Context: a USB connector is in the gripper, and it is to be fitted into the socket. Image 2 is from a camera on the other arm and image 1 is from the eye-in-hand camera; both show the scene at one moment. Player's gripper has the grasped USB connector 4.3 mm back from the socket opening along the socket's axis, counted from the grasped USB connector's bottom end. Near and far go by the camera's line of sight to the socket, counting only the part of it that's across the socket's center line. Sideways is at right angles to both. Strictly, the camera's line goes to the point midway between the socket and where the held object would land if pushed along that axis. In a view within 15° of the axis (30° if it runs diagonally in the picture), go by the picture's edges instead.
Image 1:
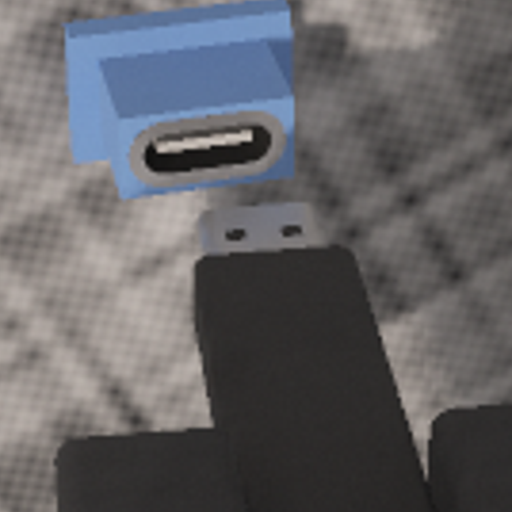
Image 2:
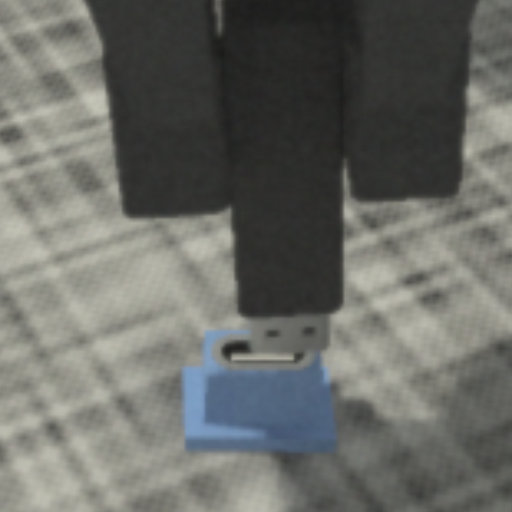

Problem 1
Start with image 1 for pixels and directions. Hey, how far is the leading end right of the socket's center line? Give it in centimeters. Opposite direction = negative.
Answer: 0.12
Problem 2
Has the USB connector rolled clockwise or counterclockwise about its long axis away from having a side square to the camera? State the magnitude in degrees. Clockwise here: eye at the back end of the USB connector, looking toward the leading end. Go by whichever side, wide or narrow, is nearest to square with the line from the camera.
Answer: Clockwise, 11 deg
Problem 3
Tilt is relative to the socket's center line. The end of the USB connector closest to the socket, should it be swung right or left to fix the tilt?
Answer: It should be swung left.
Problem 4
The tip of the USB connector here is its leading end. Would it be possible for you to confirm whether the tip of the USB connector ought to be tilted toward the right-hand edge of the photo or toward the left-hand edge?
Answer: It ought to be tilted toward the left-hand edge.
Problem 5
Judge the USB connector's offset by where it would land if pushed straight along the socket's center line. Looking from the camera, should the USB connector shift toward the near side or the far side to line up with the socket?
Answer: Near side
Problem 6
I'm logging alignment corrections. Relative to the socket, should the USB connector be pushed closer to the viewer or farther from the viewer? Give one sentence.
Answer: It should be pushed closer to the viewer.
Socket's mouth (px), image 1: (207, 148)
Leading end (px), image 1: (256, 219)
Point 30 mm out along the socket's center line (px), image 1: (333, 454)
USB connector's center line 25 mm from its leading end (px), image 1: (323, 489)
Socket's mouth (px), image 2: (263, 352)
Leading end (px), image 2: (290, 346)
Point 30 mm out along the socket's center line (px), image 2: (285, 131)
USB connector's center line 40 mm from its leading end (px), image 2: (279, 23)
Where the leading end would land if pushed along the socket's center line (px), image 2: (286, 374)
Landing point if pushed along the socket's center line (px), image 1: (241, 182)
